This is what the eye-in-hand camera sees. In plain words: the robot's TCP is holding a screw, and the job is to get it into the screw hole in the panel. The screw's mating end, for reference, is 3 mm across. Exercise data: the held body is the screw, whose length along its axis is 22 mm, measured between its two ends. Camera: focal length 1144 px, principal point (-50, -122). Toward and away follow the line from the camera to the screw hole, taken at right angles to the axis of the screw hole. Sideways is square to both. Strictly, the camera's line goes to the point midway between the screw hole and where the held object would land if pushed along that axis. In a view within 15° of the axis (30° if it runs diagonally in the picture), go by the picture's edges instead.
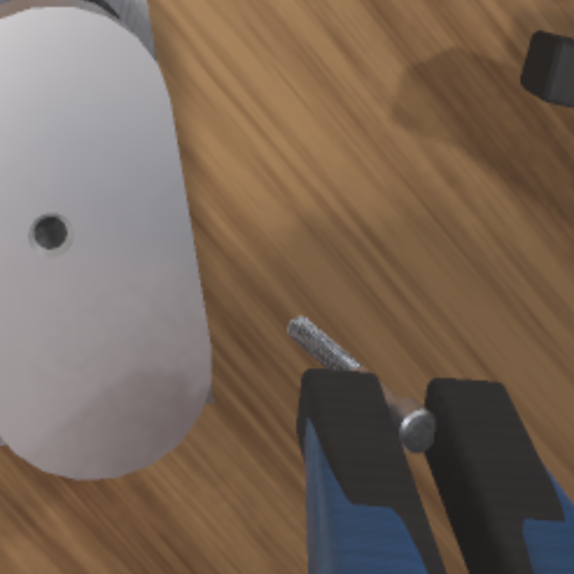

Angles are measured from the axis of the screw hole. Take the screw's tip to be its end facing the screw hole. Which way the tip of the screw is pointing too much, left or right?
It points too much to the left.
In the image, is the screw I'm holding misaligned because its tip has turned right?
No
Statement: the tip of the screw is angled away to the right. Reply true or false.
false
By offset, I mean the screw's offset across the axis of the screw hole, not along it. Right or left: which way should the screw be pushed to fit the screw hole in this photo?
It should be pushed to the left.
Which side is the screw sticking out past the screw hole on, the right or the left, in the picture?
right
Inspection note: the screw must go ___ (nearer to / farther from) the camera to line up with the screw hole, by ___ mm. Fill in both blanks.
Nearer to, 23.9 mm
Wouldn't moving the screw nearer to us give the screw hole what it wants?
Yes
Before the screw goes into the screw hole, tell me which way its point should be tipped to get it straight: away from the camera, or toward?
Away
